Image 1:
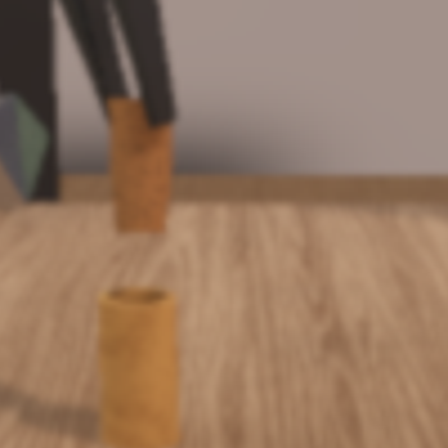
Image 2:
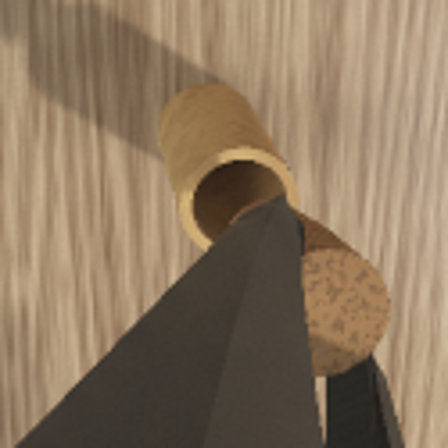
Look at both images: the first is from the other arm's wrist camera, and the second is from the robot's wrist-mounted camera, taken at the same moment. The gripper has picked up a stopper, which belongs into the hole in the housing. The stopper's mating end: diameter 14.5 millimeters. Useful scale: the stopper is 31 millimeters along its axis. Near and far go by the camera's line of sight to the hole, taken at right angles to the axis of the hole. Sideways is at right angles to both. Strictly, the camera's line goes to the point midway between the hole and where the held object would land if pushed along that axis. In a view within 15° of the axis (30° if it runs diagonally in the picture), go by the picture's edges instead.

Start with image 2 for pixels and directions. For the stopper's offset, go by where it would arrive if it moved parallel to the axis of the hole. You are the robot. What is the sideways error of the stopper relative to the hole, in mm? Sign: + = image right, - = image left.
+1.4 mm
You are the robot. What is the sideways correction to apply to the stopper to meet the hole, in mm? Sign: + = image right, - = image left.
-1.4 mm
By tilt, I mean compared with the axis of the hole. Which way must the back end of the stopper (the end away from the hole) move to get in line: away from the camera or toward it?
Away from the camera
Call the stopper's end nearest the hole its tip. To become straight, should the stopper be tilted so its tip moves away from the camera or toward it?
It should be tilted so its tip moves toward the camera.
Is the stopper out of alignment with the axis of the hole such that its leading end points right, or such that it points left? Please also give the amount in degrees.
Left, 5 degrees
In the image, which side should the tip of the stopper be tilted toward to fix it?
Right
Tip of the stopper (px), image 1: (140, 232)
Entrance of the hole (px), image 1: (136, 296)
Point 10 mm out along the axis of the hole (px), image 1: (135, 254)
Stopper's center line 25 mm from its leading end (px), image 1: (141, 124)
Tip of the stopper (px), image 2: (266, 240)
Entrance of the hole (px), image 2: (239, 204)
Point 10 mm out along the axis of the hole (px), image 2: (251, 231)
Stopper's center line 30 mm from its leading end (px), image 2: (323, 311)
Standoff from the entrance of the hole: 15.0 mm
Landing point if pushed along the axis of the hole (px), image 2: (247, 199)
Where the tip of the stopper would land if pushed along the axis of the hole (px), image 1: (142, 295)
